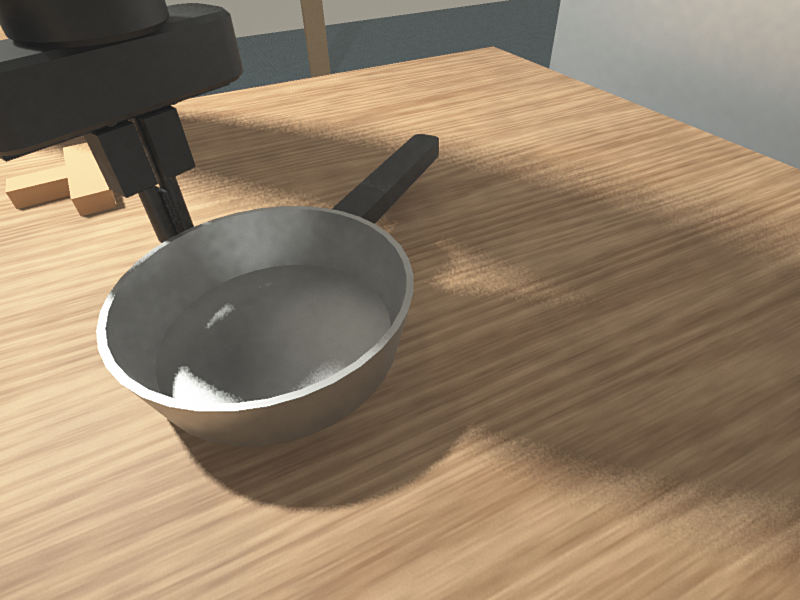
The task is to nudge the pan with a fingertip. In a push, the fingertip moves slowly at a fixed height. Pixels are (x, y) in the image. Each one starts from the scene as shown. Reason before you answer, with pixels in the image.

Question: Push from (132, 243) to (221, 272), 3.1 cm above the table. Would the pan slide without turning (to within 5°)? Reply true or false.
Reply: Center of mass: (285, 310)
Looking along the push, its line passes 0.4 cm right of the center of mass.
That leaves almost no lever to turn it.
Answer: true

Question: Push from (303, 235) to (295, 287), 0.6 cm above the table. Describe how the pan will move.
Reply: Center of mass: (285, 310)
Looking along the push, its line passes 0.2 cm left of the center of mass.
That leaves almost no lever to turn it.
Answer: It slides along with almost no turn.
